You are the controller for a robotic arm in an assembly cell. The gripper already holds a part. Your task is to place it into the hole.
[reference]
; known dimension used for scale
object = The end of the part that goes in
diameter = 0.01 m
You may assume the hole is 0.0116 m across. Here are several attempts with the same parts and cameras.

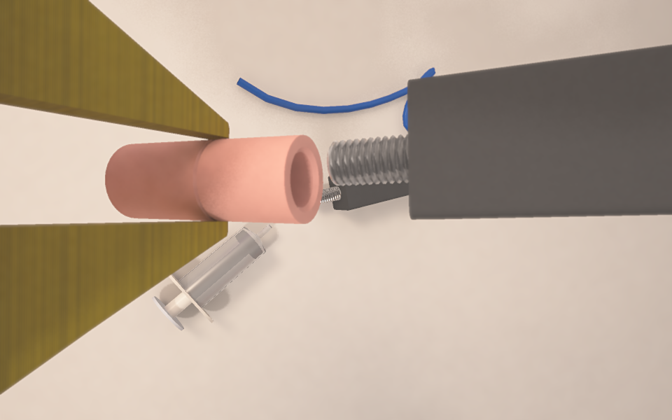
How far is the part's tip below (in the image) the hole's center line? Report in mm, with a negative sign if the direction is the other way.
-3.3
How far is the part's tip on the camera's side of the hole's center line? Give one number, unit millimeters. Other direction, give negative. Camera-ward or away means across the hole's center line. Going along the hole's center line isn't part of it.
-7.0
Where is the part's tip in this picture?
x=335, y=163
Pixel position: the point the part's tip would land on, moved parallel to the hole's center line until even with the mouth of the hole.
x=319, y=164
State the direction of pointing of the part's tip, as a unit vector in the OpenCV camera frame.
[-0.91, 0.02, 0.41]

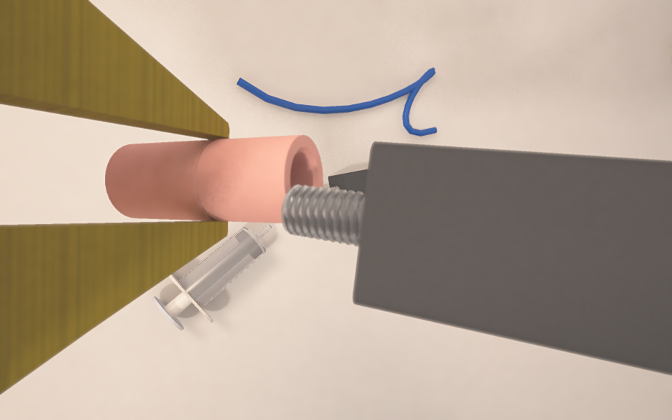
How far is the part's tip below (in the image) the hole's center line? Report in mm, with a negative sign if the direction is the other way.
6.0
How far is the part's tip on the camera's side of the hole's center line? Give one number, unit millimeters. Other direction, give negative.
6.5
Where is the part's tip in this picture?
x=294, y=209
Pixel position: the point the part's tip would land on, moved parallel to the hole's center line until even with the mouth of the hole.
x=290, y=209
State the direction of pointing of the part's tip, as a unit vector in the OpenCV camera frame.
[-0.89, -0.12, 0.44]

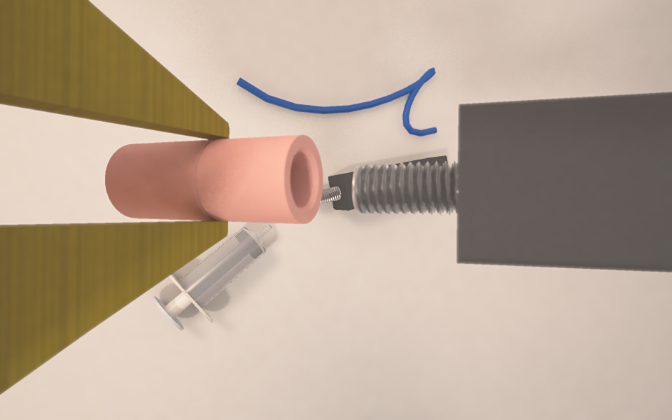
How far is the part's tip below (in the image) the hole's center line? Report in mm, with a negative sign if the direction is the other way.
1.9
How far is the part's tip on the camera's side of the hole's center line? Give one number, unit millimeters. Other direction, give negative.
1.2
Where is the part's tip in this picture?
x=358, y=188
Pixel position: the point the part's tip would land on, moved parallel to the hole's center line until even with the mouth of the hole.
x=302, y=188
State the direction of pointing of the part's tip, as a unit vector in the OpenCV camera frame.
[-0.94, -0.01, 0.34]

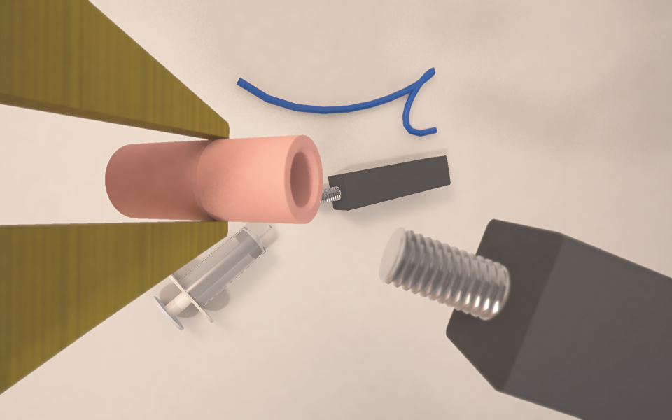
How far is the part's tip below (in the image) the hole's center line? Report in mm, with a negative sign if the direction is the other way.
13.3
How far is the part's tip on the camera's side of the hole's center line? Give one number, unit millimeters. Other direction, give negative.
10.7
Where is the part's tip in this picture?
x=389, y=253
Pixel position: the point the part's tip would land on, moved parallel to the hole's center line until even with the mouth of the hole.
x=278, y=247
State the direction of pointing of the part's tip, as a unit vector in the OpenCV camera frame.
[-0.93, -0.35, -0.10]

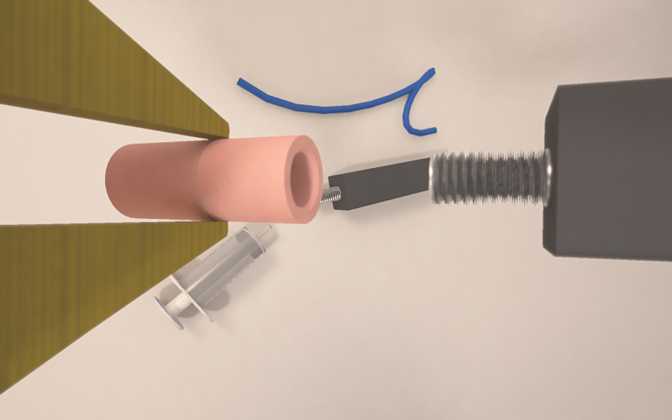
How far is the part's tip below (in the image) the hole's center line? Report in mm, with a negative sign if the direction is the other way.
0.0
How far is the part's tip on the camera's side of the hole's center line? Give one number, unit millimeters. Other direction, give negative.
0.0
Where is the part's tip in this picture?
x=432, y=178
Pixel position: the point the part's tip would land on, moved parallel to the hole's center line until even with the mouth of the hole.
x=305, y=179
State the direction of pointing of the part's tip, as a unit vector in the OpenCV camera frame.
[-0.93, -0.02, 0.37]

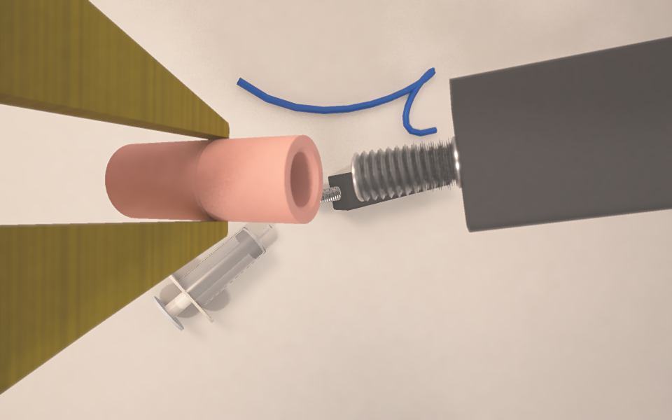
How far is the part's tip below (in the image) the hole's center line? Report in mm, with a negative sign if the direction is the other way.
-0.4
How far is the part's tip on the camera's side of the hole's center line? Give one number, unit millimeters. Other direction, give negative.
0.4
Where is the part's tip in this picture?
x=357, y=177
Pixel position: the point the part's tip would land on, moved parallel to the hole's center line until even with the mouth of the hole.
x=304, y=177
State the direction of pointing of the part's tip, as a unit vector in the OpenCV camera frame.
[-0.95, 0.12, 0.27]

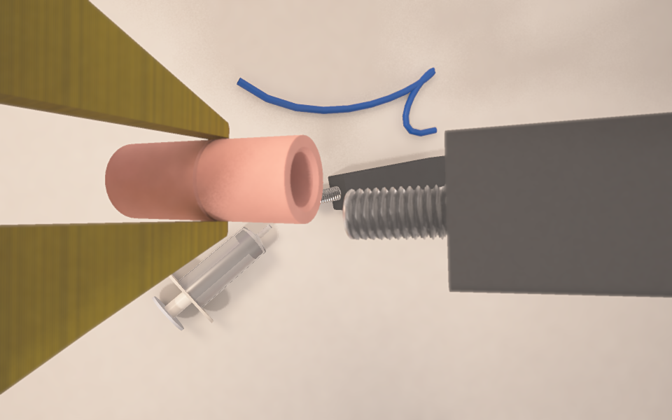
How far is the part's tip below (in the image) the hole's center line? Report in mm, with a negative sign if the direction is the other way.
6.9
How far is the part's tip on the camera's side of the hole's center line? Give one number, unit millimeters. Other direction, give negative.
2.5
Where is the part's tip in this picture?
x=350, y=214
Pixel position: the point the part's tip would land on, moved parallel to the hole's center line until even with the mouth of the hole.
x=299, y=213
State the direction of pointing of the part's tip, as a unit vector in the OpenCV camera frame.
[-0.94, 0.03, 0.35]

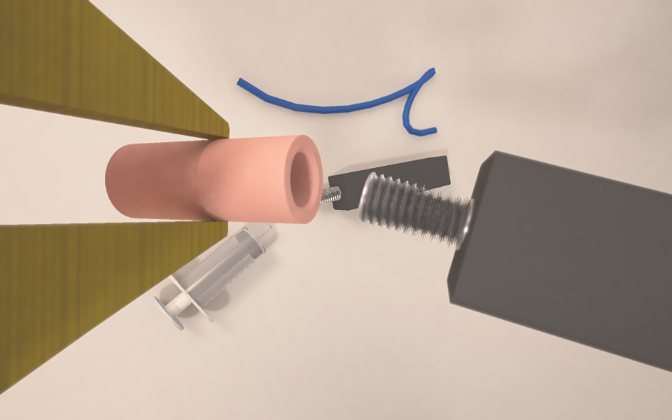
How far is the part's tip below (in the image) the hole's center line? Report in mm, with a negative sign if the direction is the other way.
3.3
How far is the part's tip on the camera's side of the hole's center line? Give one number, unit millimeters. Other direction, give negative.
2.7
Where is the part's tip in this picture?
x=365, y=196
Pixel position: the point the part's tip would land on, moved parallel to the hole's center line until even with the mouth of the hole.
x=299, y=195
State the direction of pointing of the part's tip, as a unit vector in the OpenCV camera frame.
[-0.94, -0.27, 0.22]
